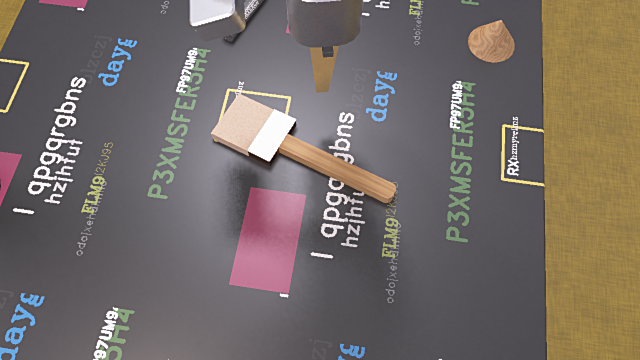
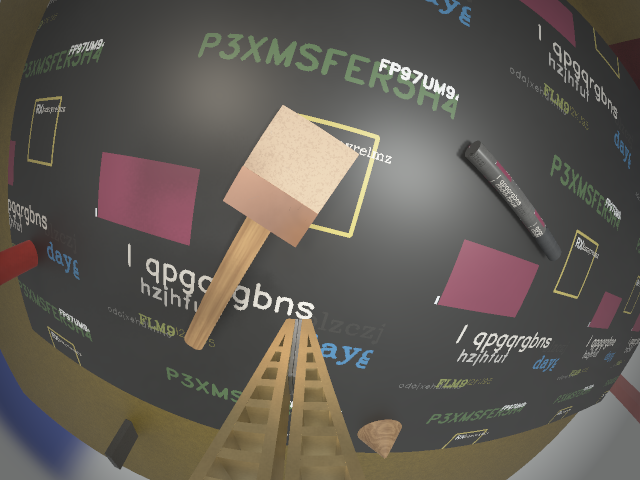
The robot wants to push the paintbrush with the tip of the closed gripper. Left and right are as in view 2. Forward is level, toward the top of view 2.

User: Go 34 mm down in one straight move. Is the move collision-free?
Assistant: Yes.
